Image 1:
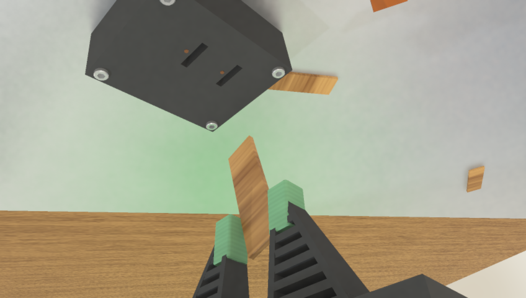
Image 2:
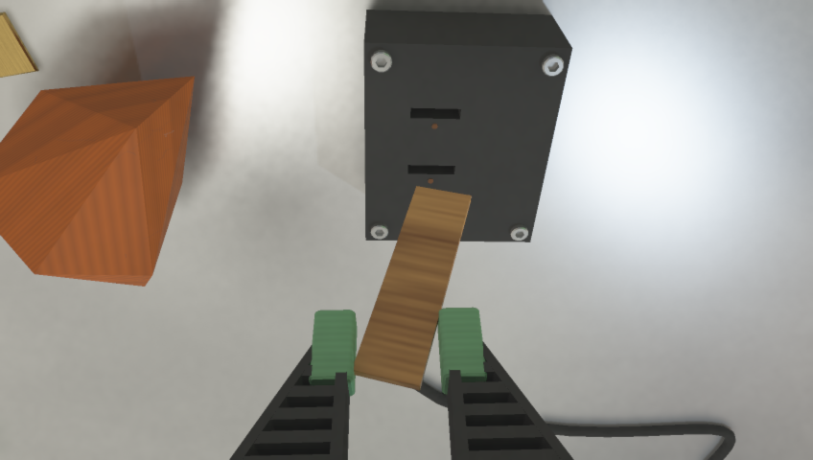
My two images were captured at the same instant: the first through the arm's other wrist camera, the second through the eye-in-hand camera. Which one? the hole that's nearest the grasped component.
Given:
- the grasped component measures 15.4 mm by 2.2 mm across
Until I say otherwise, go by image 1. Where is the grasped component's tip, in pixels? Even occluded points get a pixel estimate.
[240, 148]
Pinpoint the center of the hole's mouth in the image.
[228, 76]
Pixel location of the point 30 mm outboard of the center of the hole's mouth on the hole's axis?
[235, 120]
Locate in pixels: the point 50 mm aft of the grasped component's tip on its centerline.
[261, 229]
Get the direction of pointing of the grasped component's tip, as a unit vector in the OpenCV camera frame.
[-0.19, -0.57, 0.80]
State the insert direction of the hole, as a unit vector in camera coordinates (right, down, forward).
[-0.15, -0.82, 0.56]
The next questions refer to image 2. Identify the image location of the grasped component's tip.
[443, 193]
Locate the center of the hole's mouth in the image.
[435, 113]
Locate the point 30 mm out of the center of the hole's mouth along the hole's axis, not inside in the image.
[441, 161]
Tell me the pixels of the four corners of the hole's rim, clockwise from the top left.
[410, 108], [461, 109], [460, 119], [410, 118]
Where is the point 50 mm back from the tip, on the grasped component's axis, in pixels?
[394, 350]
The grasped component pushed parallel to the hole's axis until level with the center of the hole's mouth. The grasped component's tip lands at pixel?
[433, 113]
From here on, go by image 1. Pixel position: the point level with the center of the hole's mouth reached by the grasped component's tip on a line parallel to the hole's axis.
[229, 75]
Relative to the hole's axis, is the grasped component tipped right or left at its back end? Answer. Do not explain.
Right
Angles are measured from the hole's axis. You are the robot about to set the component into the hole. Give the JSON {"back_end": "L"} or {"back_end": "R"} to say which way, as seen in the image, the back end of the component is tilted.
{"back_end": "R"}
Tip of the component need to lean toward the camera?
Yes
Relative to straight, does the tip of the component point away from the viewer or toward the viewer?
away
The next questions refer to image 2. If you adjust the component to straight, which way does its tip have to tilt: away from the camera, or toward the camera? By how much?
Away from the camera, 9 degrees
